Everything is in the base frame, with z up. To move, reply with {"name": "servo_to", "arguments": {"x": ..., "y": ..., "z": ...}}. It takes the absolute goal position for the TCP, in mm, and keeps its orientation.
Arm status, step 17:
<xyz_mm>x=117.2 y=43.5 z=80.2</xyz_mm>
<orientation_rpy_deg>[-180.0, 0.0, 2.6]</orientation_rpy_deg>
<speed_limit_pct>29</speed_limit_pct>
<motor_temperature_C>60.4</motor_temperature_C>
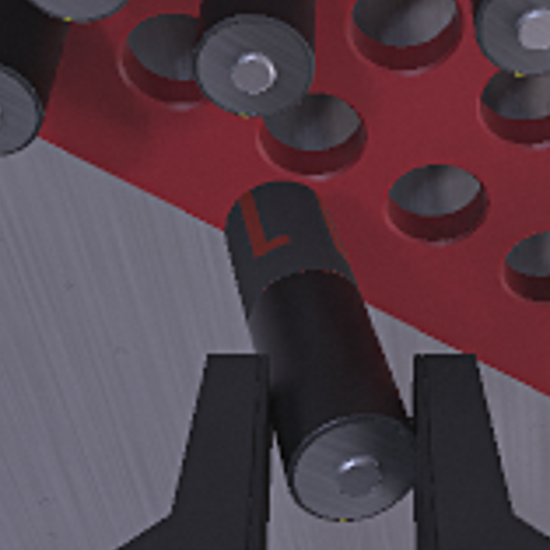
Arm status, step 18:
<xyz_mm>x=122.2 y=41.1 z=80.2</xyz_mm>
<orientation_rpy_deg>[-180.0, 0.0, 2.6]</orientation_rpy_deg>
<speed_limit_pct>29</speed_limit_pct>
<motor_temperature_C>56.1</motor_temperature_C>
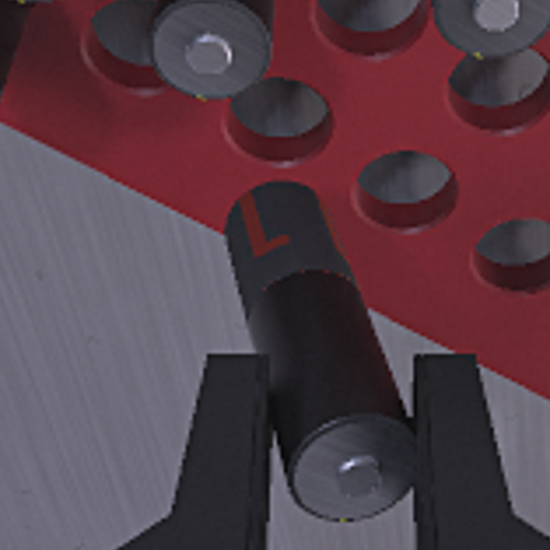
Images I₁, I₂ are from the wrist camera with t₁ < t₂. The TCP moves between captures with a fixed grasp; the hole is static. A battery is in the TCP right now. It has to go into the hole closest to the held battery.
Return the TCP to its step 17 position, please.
{"name": "servo_to", "arguments": {"x": 117.2, "y": 43.5, "z": 80.2}}
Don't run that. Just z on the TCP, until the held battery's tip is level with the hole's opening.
{"name": "servo_to", "arguments": {"x": 122.2, "y": 41.1, "z": 55.9}}
